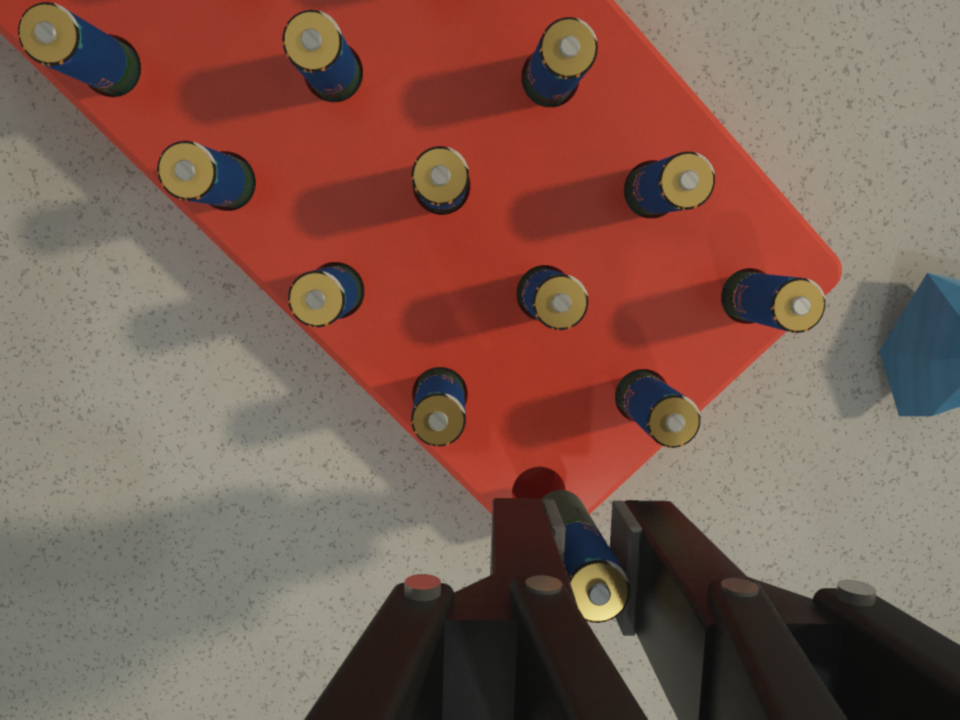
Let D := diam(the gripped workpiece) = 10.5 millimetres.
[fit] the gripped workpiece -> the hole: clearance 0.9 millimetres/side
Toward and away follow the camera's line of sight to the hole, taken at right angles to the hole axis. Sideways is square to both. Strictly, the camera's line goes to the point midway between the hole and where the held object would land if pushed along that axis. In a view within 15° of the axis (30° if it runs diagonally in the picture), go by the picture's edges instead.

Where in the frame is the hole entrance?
(538, 492)
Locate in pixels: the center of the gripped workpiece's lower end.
(560, 513)
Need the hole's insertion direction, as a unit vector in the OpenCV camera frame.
[-0.04, -0.16, 0.99]
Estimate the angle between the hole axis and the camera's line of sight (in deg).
19°
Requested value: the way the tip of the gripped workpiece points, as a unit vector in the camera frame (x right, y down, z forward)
[-0.04, -0.10, 0.99]
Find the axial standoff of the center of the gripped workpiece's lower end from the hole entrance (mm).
10.4 mm
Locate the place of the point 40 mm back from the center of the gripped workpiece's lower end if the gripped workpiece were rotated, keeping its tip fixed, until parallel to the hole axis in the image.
(593, 595)
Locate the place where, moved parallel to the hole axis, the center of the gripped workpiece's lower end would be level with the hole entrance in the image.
(554, 497)
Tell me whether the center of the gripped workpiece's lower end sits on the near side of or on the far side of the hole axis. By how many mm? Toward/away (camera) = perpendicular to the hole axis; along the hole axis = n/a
Far side, 2.3 mm
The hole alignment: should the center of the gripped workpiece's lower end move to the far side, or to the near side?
Near side
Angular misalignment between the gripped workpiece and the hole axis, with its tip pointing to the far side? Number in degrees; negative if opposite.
+3
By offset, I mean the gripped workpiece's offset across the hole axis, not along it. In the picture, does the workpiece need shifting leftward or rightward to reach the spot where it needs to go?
It needs shifting leftward.
